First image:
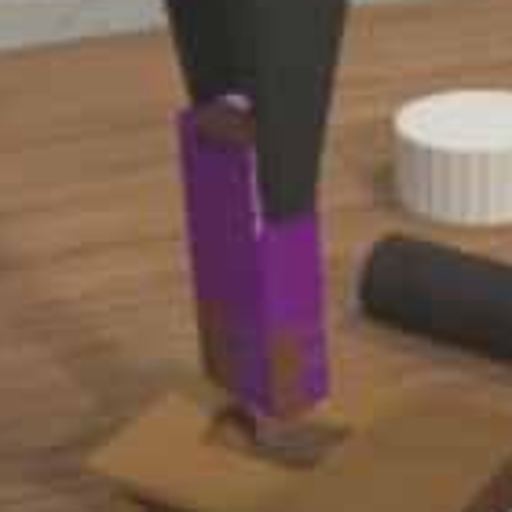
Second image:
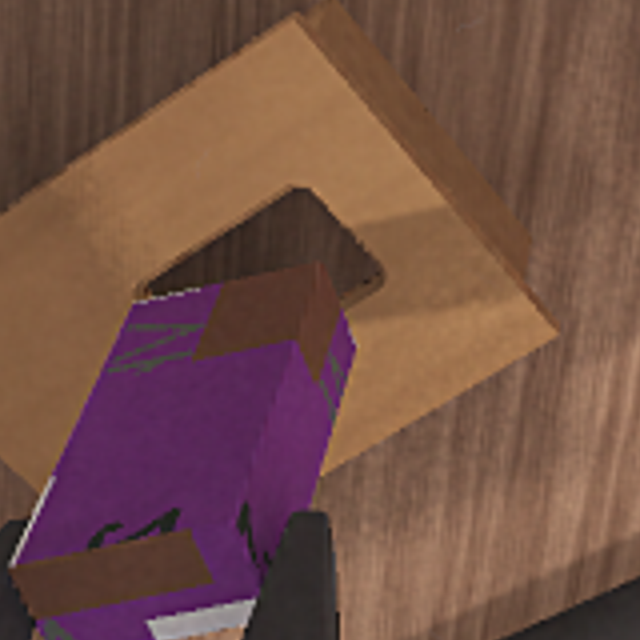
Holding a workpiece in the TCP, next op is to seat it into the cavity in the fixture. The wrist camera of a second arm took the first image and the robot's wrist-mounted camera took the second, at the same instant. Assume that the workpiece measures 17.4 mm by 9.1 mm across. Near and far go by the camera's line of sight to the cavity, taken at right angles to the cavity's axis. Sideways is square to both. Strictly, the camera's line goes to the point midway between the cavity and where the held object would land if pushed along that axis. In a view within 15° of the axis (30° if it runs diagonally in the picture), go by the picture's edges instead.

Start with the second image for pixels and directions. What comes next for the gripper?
Turn the workpiece 20° counterclockwise, as seen from its back end. Then push it straight in.
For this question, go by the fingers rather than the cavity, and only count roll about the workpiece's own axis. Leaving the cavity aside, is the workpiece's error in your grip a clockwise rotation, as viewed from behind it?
No
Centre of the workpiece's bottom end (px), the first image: (265, 389)
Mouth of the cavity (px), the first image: (269, 432)
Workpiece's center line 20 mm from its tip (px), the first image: (253, 254)
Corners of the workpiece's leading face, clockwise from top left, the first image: (201, 377), (255, 353), (332, 401), (276, 427)
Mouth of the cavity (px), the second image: (259, 285)
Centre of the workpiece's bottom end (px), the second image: (245, 324)
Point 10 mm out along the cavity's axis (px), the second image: (237, 343)
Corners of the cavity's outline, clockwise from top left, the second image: (135, 293), (303, 185), (383, 277), (218, 380)
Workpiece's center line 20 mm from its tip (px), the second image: (196, 453)
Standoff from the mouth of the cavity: 6.8 mm
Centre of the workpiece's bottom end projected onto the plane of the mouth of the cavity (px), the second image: (260, 286)
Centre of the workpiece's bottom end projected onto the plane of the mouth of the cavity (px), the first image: (269, 431)
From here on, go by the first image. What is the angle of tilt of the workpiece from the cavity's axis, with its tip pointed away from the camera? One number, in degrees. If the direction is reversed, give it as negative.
0
